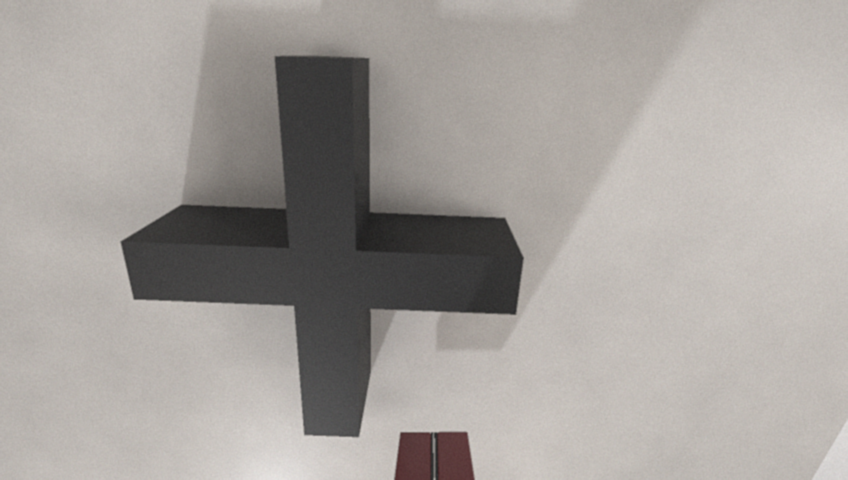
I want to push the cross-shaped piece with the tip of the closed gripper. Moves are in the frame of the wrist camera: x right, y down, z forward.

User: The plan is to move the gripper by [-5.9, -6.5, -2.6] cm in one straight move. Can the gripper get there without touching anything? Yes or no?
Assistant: No
